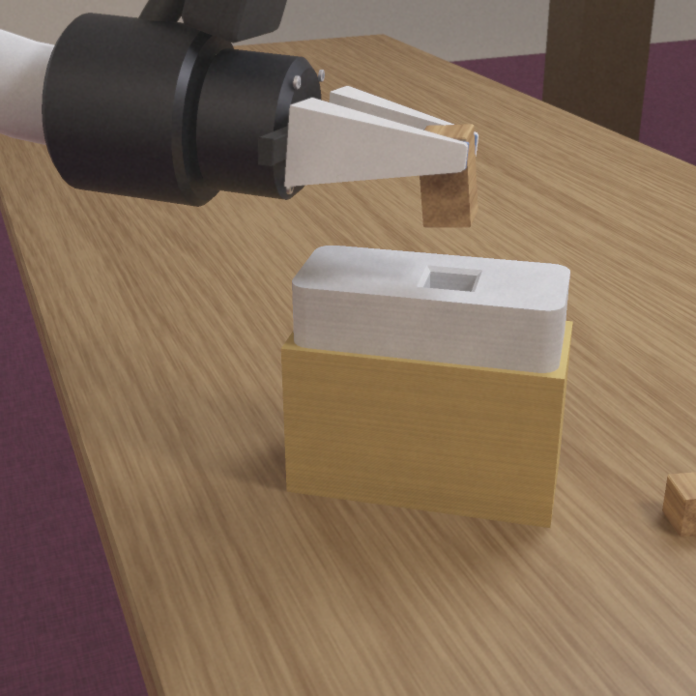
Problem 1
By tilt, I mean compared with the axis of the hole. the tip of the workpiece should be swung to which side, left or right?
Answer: left
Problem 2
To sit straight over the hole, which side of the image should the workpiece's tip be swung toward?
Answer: Left
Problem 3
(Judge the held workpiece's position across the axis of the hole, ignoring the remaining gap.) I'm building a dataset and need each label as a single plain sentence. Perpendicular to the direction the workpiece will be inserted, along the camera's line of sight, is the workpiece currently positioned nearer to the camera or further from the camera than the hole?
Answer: It is positioned nearer to the camera.
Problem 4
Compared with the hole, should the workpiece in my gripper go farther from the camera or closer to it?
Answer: It should go farther from the camera.
